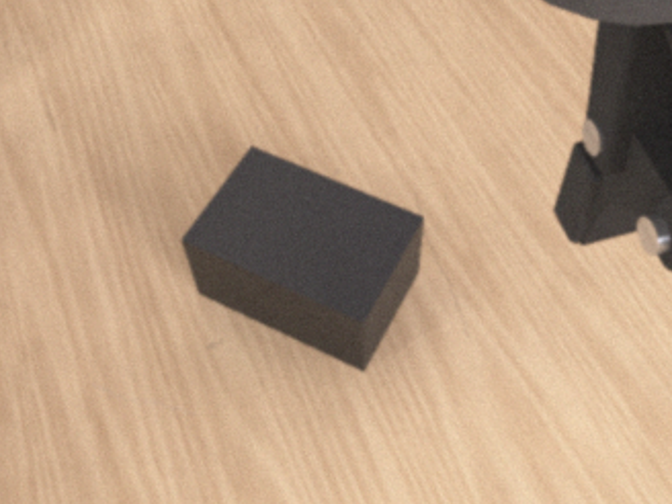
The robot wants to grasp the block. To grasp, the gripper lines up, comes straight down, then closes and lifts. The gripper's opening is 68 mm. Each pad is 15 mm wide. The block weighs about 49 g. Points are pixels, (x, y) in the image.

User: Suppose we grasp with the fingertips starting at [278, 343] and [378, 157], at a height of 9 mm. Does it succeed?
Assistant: Yes
